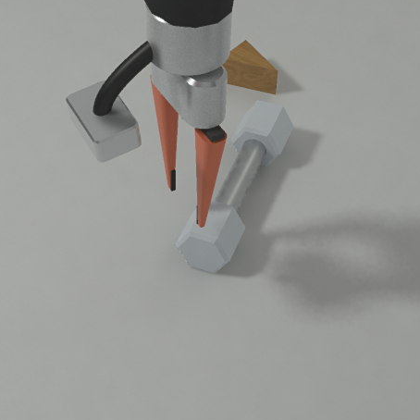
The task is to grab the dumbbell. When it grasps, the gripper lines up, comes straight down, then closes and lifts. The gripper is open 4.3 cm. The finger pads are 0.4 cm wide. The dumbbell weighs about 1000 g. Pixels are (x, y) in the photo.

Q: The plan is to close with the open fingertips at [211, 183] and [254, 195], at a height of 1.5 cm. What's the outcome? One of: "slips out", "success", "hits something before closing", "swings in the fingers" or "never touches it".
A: success
